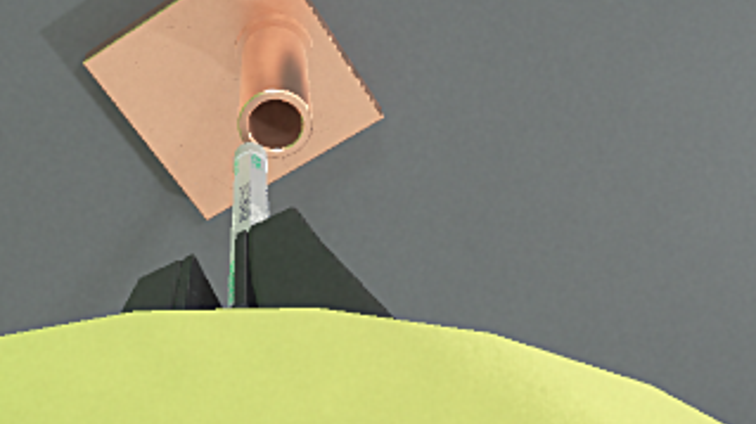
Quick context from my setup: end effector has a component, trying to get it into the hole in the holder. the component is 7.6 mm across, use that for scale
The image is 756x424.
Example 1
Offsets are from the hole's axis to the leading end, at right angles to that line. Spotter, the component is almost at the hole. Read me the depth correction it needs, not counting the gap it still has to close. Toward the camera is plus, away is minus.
+6.4 mm
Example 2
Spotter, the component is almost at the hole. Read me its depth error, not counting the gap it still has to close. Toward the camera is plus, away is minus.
-6.4 mm
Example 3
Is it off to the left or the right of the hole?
left
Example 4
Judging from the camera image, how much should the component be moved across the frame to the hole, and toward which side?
5.7 mm toward the right
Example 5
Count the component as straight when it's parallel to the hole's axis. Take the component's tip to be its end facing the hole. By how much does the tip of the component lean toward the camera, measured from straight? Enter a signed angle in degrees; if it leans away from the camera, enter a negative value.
-13.4°
